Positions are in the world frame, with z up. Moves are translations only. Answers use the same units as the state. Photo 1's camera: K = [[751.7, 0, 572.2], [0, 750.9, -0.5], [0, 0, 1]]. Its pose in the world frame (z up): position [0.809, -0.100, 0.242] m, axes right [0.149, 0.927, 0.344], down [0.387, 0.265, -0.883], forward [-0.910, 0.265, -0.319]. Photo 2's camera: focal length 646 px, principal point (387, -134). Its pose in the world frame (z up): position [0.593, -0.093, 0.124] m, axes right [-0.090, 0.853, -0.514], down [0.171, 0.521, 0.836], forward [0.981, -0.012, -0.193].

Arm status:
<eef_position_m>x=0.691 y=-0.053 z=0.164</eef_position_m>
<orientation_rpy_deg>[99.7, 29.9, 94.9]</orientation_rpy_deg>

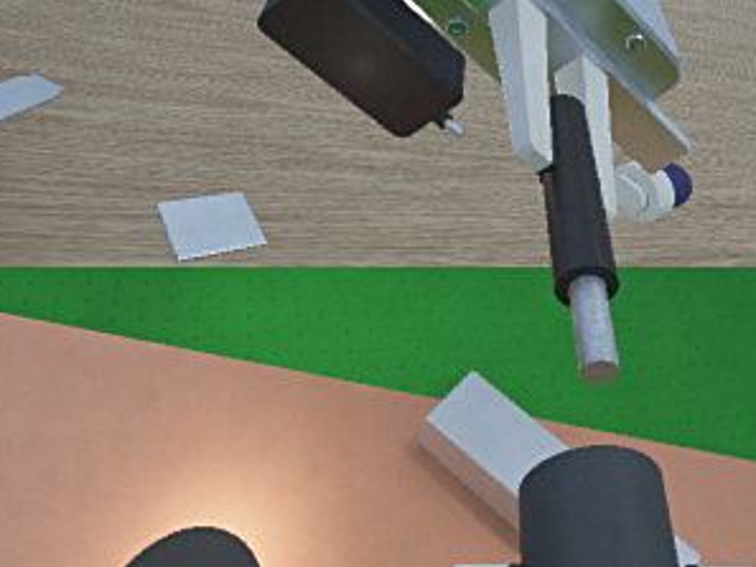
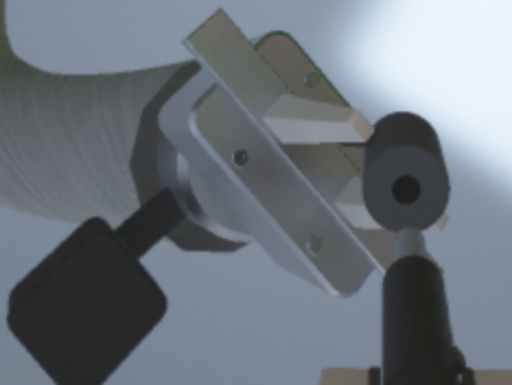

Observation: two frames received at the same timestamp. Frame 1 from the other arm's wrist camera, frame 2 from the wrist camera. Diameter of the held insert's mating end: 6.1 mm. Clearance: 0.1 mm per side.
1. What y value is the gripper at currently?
-0.053
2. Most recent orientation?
[99.7, 29.9, 94.9]
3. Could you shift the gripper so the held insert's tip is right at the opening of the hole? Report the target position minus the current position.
x=0.014 y=-0.002 z=-0.005
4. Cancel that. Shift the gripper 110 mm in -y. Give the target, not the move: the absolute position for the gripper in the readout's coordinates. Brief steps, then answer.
Now at x=0.691 y=-0.053 z=0.164
Move by x=0.000 y=-0.110 z=0.000
x: 0.691 + 0.000 = 0.691
y: -0.053 - 0.110 = -0.163
z: 0.164 + 0.000 = 0.164
So: x=0.691 y=-0.163 z=0.164
